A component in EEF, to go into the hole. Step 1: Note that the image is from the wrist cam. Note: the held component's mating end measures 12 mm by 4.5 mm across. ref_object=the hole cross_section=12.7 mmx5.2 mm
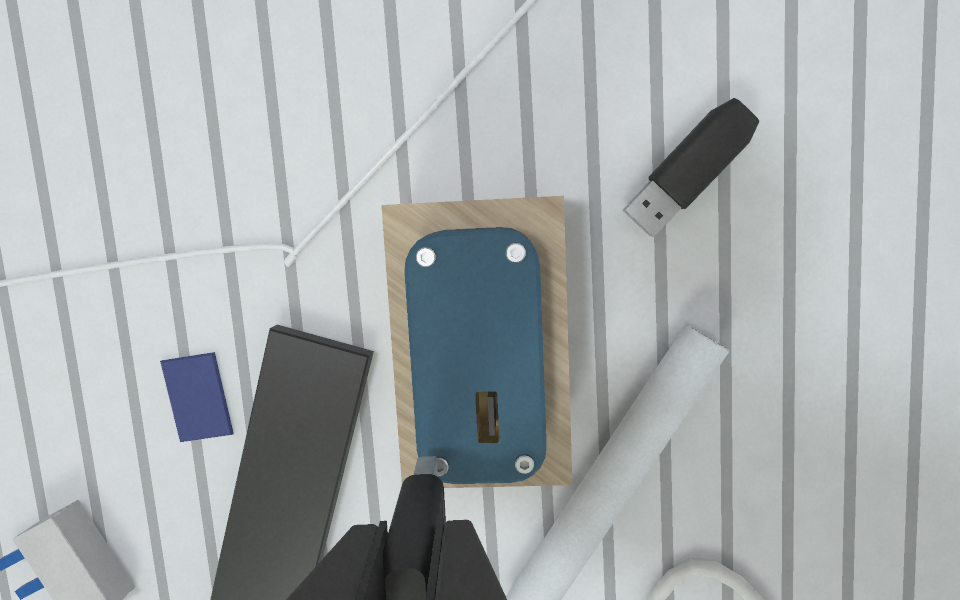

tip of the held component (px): x=428, y=480
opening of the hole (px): x=487, y=417
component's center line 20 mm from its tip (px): x=420, y=523
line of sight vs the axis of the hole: 19°
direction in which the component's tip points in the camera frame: [0.00, -0.15, 0.99]
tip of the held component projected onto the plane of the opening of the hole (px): x=432, y=469
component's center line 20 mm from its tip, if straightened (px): x=415, y=524
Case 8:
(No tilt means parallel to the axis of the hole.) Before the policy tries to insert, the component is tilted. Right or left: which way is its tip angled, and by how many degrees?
Left, 3 degrees
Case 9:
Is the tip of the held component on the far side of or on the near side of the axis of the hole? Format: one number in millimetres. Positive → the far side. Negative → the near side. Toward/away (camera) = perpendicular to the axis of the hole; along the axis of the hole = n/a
15.9
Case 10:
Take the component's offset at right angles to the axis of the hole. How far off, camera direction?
15.9 mm too far from the camera.
